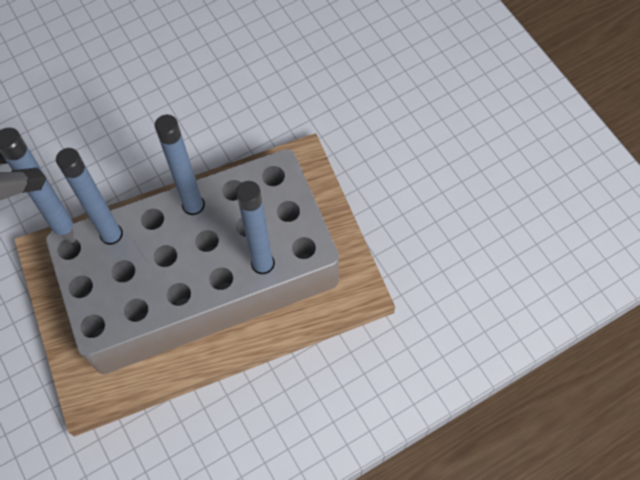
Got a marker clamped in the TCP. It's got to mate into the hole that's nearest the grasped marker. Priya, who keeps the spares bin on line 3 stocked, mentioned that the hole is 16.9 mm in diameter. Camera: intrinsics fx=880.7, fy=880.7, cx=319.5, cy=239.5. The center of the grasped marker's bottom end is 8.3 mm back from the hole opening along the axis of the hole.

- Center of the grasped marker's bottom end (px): (74, 245)
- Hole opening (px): (69, 248)
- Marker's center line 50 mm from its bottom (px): (54, 212)
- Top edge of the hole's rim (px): (70, 237)
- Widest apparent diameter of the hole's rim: 25 px
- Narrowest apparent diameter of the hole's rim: 21 px
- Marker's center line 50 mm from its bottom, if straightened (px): (53, 214)
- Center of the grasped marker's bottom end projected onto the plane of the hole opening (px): (78, 249)

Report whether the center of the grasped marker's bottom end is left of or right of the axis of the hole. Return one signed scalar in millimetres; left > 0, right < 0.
-6

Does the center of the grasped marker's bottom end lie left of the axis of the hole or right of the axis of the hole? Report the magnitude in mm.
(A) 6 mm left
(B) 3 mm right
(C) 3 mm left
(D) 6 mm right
D

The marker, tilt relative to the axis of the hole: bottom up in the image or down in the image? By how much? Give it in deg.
Down, 1.3 deg

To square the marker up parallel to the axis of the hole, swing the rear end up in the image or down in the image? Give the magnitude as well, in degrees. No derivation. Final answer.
Down, 1.3 deg
